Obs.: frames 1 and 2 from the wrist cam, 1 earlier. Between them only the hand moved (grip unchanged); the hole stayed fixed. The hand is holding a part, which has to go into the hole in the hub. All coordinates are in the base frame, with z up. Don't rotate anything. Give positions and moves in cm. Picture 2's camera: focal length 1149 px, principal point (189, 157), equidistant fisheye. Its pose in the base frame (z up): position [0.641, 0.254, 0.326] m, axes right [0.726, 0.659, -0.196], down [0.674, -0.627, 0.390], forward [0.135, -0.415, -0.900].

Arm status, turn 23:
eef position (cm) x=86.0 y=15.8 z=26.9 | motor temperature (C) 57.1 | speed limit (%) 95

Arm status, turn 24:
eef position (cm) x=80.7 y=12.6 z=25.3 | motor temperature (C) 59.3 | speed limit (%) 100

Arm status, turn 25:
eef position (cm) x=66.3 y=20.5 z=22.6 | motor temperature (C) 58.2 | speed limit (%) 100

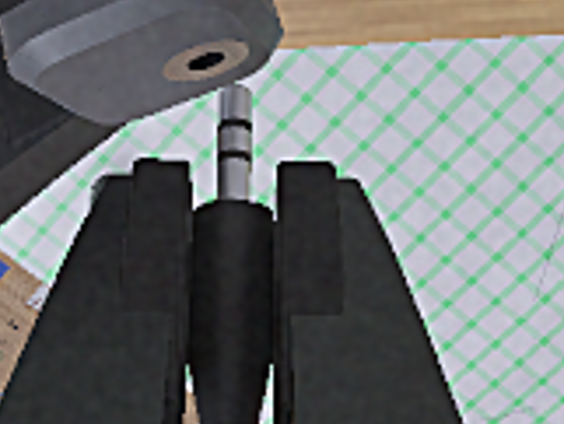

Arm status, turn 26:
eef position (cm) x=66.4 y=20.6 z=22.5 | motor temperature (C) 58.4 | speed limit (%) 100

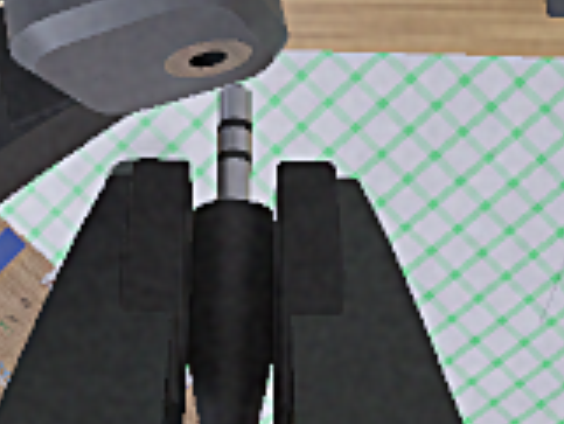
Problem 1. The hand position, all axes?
x=66.4 y=20.6 z=22.5
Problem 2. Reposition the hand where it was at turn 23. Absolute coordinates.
x=86.0 y=15.8 z=26.9
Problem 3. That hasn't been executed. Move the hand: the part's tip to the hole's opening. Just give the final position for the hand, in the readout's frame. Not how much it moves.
x=66.0 y=20.7 z=22.6
